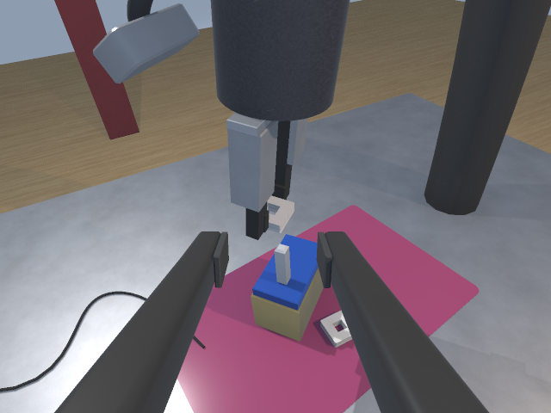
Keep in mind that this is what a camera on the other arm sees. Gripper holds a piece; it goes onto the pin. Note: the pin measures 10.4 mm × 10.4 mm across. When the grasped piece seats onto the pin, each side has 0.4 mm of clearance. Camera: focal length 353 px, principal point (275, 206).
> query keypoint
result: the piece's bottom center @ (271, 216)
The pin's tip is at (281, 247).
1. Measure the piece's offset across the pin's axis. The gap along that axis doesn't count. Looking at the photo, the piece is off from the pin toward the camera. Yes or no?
Yes
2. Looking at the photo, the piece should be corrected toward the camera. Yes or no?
No
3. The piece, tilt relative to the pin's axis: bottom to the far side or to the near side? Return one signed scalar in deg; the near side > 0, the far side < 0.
-4
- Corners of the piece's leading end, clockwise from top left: (262, 200), (294, 210), (280, 234), (247, 222)
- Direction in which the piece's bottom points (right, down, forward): [-0.01, 0.73, 0.68]
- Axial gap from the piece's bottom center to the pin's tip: 41.7 mm
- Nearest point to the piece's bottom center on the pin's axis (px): (279, 212)
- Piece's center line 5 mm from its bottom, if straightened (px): (270, 211)
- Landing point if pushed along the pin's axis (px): (274, 251)
